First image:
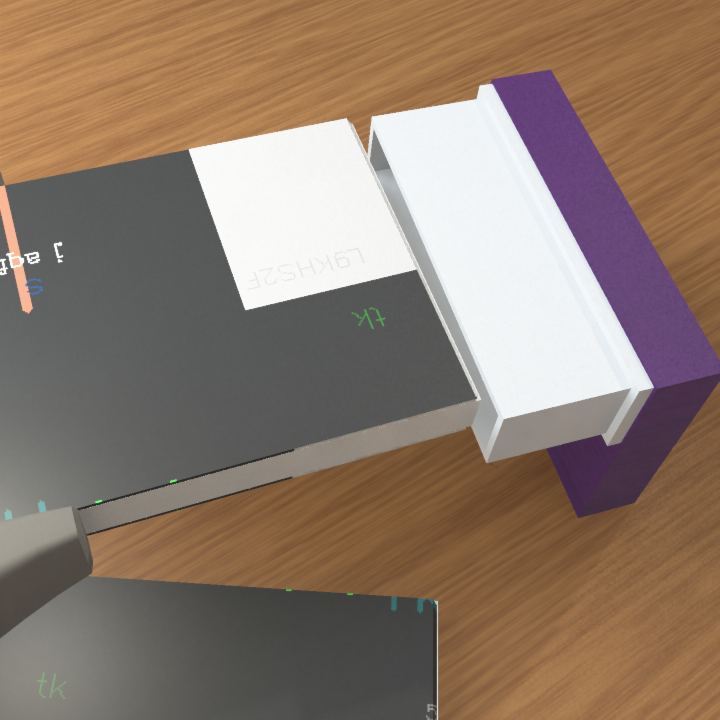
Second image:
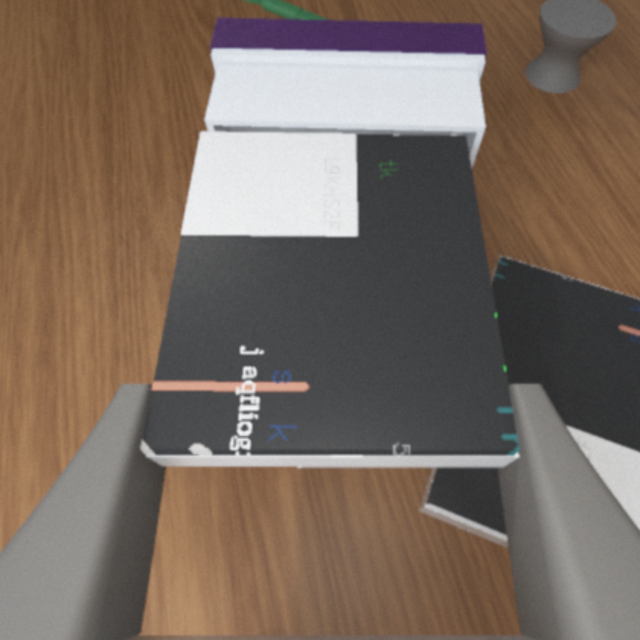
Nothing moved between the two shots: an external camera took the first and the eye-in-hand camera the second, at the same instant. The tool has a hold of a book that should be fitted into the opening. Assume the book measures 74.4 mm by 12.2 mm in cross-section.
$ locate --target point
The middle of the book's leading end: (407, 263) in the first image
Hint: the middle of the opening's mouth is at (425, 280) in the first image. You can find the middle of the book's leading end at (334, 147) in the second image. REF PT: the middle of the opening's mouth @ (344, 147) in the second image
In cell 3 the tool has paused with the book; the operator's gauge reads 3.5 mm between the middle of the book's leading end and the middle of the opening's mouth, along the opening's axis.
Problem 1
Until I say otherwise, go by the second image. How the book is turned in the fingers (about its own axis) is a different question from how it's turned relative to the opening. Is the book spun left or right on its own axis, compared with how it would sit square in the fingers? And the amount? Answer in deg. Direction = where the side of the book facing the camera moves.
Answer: Right, 1°
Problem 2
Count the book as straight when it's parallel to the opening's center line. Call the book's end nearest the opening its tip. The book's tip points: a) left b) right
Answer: a
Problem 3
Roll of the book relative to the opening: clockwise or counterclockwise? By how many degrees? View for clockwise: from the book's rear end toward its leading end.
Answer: Clockwise, 1°
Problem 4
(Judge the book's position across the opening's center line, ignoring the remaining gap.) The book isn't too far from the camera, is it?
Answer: No, it isn't.
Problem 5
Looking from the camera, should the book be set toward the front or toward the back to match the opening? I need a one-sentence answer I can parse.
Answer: It should be set toward the back.
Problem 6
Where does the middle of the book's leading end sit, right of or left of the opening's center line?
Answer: Left
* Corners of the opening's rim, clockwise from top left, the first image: (373, 128), (498, 415), (484, 451), (368, 172)
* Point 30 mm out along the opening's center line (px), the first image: (288, 308)
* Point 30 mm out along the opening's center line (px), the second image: (340, 227)
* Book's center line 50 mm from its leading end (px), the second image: (332, 295)
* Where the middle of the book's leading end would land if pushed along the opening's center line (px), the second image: (334, 139)
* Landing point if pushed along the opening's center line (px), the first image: (423, 260)
